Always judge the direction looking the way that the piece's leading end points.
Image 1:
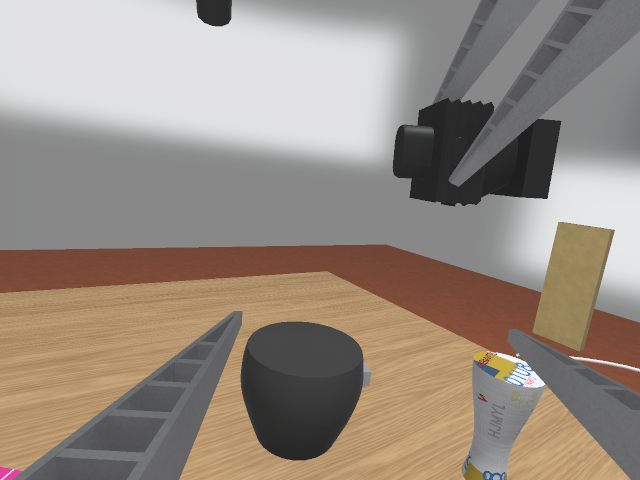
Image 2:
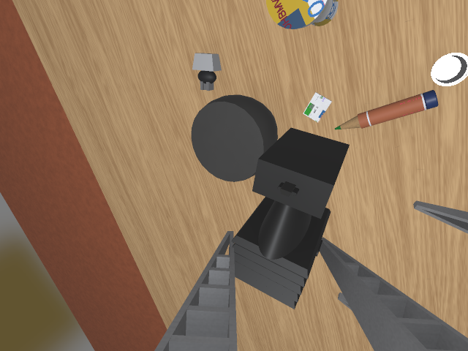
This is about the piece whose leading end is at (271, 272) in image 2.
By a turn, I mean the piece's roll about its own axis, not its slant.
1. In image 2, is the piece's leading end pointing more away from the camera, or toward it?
away
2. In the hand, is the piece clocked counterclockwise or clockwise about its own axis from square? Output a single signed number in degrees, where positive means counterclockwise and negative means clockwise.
-27
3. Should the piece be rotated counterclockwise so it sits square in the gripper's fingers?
yes
